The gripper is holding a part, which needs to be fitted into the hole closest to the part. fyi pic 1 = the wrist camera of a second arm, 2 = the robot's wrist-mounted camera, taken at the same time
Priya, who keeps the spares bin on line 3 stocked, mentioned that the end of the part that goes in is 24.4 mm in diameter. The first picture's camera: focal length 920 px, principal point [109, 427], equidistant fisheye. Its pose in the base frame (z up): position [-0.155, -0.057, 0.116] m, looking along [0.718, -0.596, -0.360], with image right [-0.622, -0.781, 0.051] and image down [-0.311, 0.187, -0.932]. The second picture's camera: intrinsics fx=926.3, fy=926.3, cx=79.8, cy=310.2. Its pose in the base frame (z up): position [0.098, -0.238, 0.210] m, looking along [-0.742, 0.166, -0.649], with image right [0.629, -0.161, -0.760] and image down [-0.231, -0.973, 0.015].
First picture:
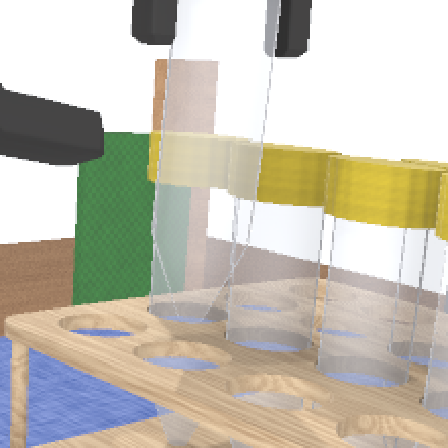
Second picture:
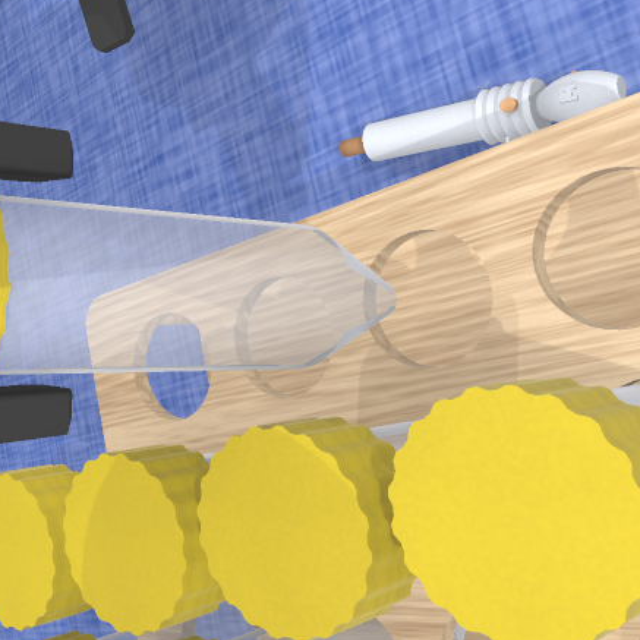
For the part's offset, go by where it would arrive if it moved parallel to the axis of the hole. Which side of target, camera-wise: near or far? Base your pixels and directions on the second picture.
Far.

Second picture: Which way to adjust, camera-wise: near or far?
Near.

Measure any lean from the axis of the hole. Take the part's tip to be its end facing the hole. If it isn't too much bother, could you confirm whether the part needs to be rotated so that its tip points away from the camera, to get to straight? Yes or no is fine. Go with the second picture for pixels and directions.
Yes

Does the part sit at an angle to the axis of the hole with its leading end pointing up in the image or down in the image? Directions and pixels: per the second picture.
Down
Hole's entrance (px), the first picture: [182, 354]
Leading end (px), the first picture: [190, 318]
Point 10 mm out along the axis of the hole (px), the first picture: [185, 317]
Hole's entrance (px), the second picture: [424, 299]
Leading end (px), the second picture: [383, 300]
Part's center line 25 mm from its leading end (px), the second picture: [282, 296]
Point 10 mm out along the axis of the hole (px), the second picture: [395, 299]
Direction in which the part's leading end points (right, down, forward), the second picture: [0.85, 0.02, 0.53]
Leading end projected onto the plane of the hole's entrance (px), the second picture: [412, 299]
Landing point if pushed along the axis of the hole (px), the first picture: [187, 356]
